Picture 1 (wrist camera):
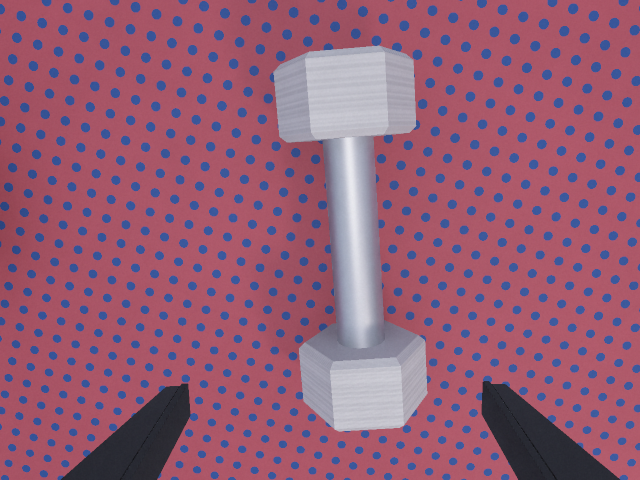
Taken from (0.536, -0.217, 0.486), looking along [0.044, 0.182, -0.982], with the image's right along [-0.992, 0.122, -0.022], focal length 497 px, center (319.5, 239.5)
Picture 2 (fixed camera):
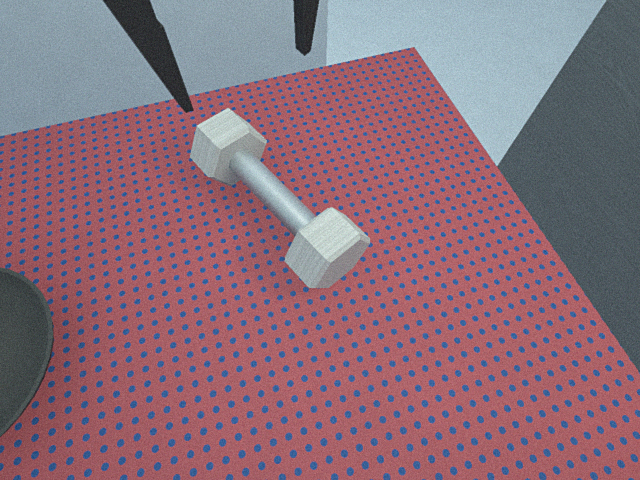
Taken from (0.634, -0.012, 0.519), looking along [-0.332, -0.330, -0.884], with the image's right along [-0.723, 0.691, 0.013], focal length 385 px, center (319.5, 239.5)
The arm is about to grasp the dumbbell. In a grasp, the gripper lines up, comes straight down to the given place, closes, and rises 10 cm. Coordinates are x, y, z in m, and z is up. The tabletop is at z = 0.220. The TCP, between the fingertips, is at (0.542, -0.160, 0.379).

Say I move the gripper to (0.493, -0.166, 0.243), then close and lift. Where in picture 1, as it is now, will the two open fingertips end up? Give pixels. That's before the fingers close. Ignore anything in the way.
(361, 240) and (499, 238)

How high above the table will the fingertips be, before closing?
0.023 m

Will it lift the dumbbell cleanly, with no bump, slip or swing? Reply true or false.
false

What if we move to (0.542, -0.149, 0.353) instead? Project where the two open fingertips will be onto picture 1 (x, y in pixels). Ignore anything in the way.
(221, 388) and (456, 386)

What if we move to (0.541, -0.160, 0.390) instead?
(182, 422) and (501, 420)

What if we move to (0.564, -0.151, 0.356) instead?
(141, 394) and (380, 392)
